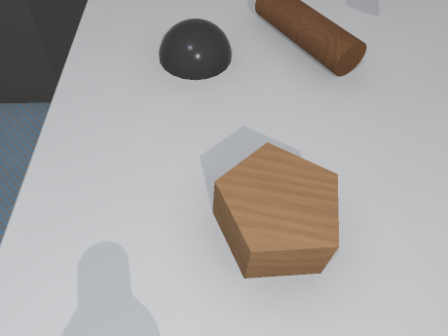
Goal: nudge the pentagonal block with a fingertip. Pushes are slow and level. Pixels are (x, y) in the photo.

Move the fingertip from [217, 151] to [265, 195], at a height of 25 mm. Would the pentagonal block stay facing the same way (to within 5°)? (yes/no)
yes
